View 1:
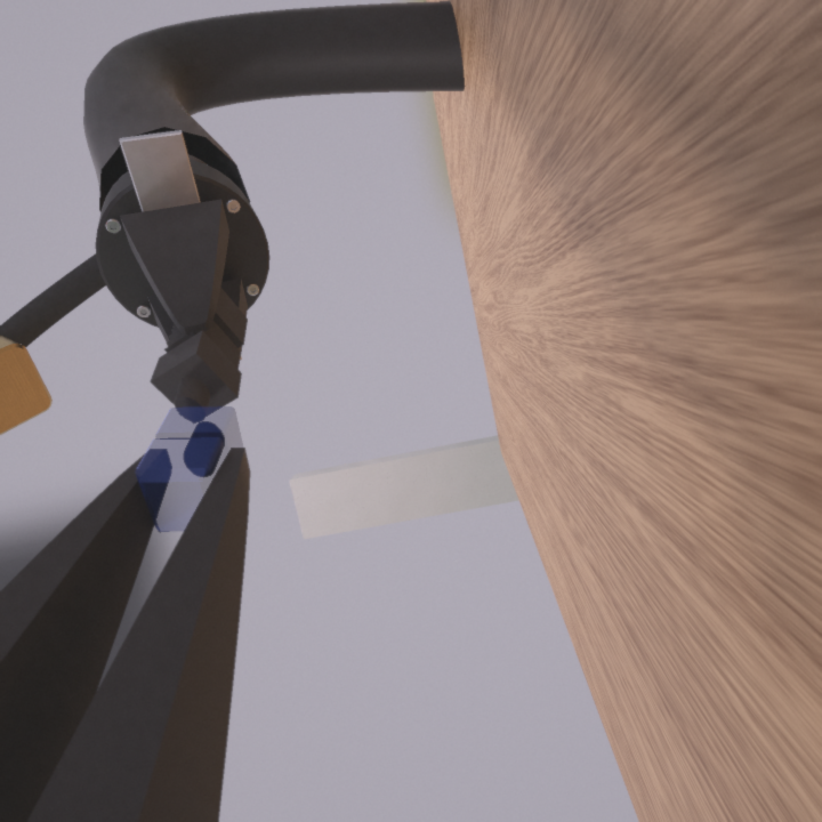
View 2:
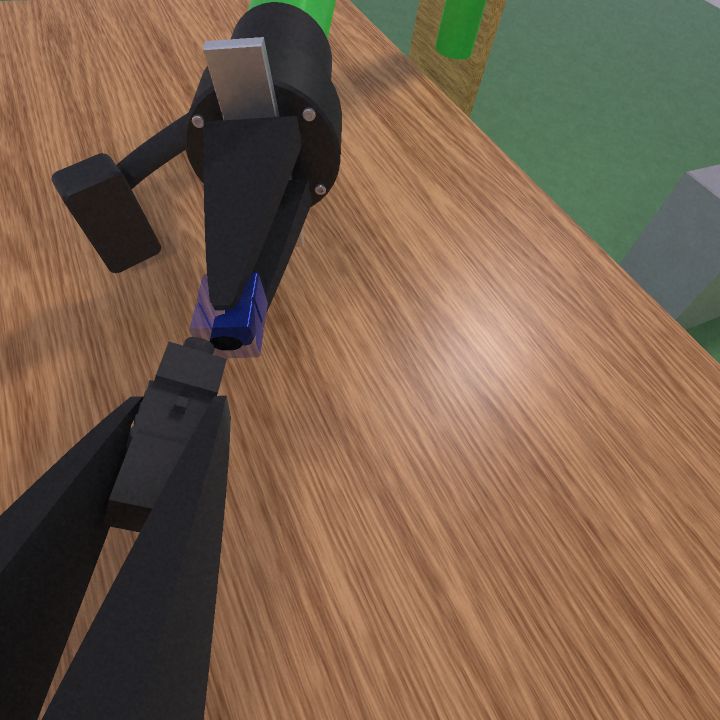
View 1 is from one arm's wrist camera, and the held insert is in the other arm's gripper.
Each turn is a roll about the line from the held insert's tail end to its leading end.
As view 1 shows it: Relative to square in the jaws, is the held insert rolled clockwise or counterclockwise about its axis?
counterclockwise
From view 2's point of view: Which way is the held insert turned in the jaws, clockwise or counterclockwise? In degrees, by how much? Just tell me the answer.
clockwise, 25 deg
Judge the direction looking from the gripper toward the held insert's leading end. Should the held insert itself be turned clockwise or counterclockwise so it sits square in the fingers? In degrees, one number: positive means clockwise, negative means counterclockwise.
-25
